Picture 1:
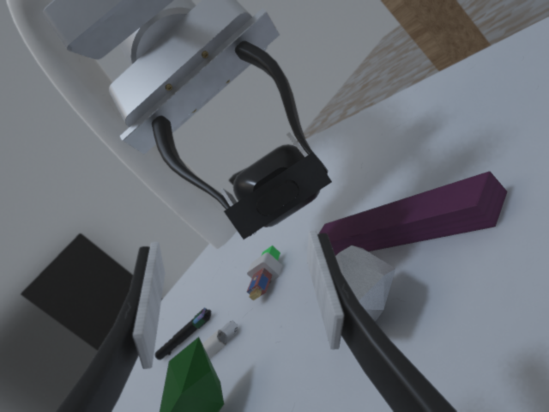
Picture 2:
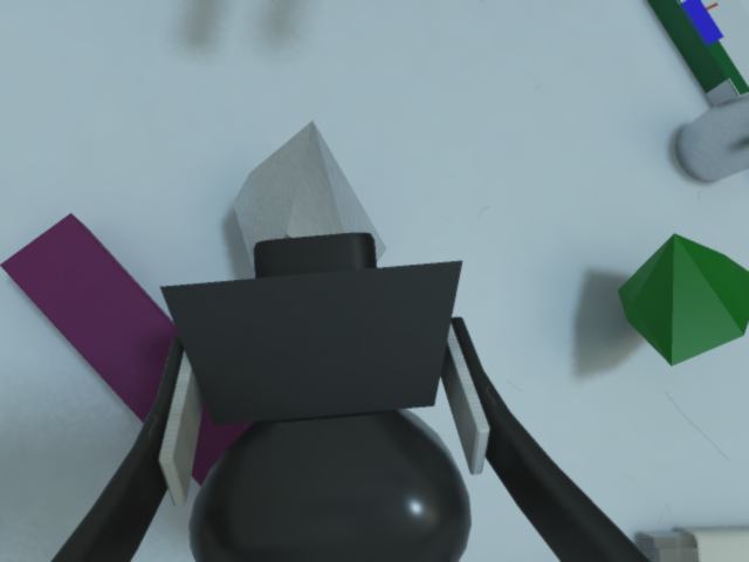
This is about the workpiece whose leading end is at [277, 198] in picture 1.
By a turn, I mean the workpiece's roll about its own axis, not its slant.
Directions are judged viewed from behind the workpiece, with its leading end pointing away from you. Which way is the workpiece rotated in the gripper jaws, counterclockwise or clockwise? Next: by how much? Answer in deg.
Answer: Counterclockwise, 6°
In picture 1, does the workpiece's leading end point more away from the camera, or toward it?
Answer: Toward
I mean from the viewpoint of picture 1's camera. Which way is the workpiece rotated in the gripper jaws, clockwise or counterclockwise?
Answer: Clockwise
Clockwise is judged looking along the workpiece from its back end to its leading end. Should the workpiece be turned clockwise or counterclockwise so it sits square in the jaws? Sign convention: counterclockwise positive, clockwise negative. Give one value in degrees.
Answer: -6
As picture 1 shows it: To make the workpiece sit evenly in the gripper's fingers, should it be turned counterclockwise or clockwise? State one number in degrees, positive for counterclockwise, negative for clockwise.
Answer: 6
